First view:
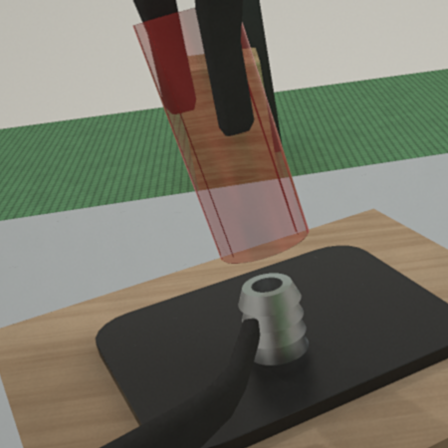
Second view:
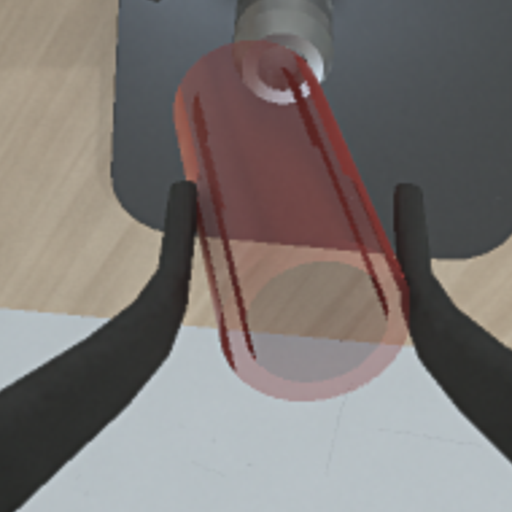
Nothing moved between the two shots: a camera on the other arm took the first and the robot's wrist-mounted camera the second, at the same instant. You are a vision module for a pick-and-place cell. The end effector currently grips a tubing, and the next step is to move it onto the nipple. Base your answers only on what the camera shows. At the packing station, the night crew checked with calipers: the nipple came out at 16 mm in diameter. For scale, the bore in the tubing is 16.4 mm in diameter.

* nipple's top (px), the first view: [266, 284]
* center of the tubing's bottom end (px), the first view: [265, 244]
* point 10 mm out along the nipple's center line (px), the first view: [260, 249]
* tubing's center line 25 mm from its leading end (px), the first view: [229, 143]
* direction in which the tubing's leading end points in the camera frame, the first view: [0.25, 0.88, 0.39]
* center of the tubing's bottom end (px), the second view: [248, 108]
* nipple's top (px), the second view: [282, 68]
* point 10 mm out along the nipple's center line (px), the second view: [281, 102]
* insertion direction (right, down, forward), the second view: [0.03, -0.54, 0.84]
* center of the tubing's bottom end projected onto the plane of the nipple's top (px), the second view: [251, 63]
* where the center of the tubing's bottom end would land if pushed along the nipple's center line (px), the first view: [273, 292]

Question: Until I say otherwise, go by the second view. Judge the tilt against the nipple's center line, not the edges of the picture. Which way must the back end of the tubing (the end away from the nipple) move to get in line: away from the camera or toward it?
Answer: Away from the camera

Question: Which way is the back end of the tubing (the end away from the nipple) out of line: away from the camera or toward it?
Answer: Toward it

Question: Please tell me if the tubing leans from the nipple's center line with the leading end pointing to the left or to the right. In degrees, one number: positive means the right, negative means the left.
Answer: -10

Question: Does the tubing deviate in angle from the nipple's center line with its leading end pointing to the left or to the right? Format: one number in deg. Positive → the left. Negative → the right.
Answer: 10

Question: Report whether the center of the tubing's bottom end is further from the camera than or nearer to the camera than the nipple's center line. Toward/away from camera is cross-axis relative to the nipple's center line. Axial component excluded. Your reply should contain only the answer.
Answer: nearer

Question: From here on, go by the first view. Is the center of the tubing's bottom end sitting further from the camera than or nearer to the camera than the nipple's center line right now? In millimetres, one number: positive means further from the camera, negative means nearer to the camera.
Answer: -4.7

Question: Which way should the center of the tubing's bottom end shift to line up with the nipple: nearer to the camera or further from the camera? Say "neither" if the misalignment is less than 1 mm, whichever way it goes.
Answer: further
